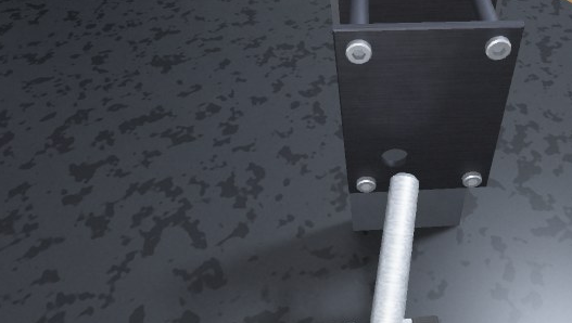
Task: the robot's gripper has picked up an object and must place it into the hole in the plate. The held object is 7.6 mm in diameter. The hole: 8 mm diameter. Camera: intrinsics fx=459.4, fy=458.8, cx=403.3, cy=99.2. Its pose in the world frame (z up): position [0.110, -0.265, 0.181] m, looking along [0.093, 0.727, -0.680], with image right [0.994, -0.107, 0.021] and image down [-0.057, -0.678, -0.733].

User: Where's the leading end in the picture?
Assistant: (405, 176)
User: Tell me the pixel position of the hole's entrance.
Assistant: (394, 158)
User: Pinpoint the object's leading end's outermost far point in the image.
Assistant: (406, 179)
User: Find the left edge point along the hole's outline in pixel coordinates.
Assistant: (381, 159)
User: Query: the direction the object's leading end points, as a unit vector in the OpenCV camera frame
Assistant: [0.12, -0.87, 0.47]
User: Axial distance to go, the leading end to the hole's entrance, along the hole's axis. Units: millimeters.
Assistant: 10 mm
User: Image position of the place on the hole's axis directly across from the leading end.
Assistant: (397, 187)
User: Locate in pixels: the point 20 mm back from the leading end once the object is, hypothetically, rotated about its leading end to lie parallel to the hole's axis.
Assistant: (411, 246)
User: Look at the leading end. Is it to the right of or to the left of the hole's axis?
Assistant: Right
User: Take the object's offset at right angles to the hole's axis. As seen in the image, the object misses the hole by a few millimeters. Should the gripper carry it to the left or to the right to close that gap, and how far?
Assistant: To the left, 2 mm
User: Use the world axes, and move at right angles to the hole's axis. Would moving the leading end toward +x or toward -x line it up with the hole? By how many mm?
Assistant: 2 mm -x
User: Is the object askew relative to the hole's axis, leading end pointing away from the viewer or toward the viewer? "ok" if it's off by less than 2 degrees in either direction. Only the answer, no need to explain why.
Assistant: Toward
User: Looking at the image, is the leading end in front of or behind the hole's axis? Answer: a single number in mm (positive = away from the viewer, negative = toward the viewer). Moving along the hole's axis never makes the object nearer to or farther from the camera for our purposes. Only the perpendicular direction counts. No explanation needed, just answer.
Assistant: -5
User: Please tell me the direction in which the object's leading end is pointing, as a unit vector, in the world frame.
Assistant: [0.22, 0.92, 0.32]
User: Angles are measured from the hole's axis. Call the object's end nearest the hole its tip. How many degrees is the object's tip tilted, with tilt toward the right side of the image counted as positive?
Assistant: 12°
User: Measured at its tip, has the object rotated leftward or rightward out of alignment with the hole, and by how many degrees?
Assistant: Rightward, 12°
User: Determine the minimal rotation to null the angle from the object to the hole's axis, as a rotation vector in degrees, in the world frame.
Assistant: [-19, 1, 11]
